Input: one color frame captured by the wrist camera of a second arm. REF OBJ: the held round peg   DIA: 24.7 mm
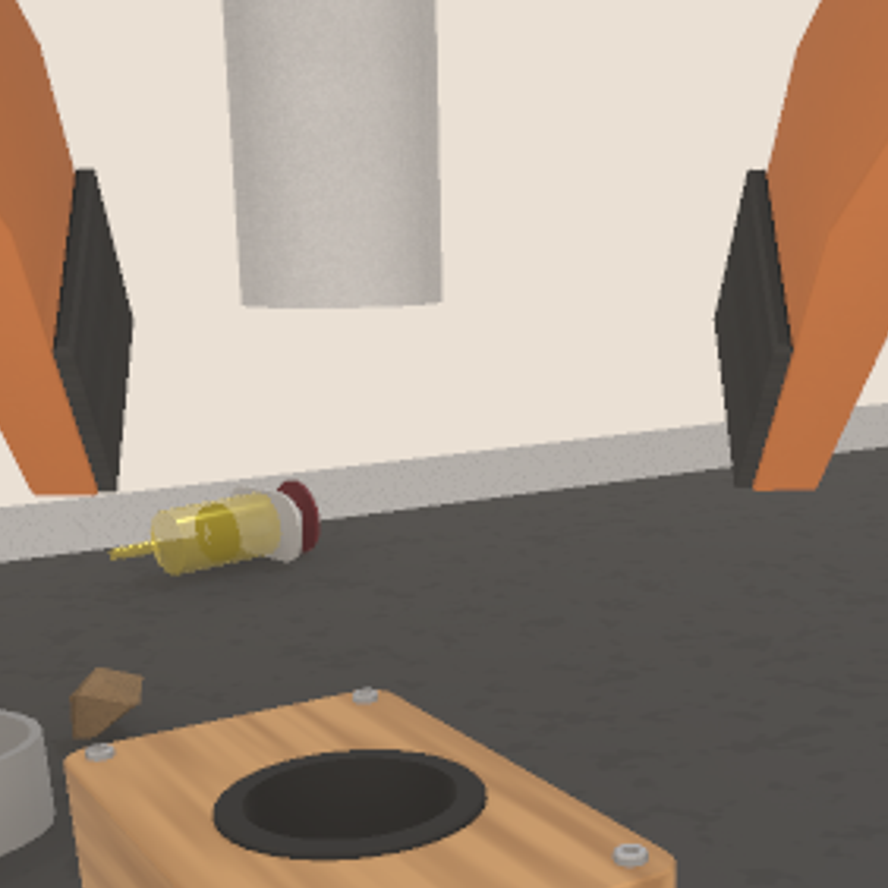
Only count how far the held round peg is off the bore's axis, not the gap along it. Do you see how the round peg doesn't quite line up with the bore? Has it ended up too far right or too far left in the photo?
It's ended up too far right.
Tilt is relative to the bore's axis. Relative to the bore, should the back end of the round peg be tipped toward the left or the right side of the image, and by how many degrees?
Toward the left side, 2 degrees
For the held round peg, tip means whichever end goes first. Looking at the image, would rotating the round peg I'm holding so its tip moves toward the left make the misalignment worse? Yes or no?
Yes
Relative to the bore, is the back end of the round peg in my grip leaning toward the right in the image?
Yes
